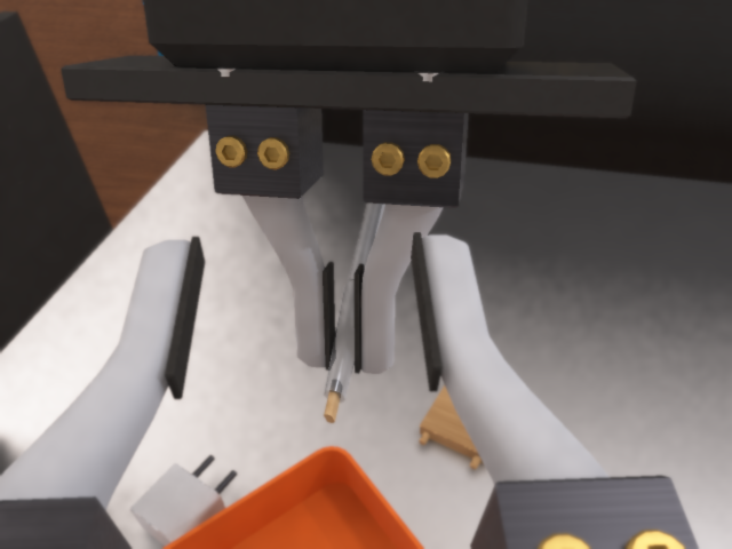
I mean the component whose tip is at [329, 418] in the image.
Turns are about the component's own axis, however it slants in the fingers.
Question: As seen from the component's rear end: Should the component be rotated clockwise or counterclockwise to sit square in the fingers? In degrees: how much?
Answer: 6° counterclockwise
